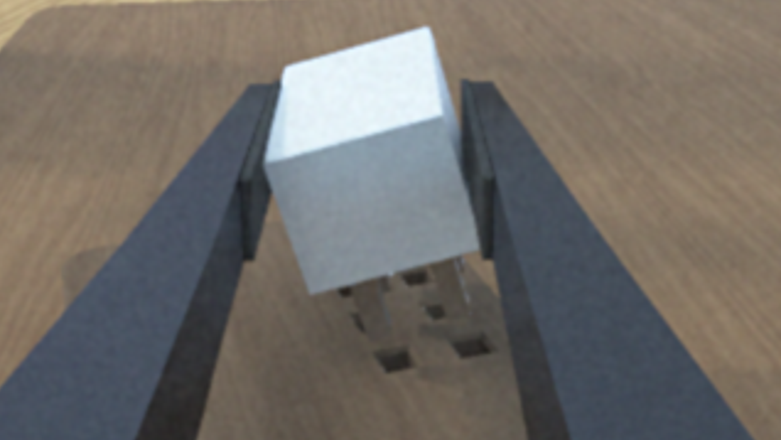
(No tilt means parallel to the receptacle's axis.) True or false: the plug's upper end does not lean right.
true

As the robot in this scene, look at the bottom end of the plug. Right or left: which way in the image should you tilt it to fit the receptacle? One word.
left

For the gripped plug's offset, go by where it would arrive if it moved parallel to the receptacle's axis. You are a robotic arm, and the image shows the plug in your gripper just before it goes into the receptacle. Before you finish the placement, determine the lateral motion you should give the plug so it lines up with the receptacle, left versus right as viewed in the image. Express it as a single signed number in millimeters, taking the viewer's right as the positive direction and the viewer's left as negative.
-1.3 mm

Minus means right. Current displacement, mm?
-1.3 mm

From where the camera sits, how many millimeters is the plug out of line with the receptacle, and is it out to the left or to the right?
1.3 mm, to the right

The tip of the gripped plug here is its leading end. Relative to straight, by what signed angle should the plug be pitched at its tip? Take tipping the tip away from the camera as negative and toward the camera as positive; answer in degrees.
+4°

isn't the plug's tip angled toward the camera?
no

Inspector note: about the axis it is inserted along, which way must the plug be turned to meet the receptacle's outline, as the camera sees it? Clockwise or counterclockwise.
counterclockwise

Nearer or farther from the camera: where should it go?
farther

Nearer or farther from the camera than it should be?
nearer

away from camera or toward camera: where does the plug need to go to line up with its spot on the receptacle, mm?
away from camera, 3.5 mm
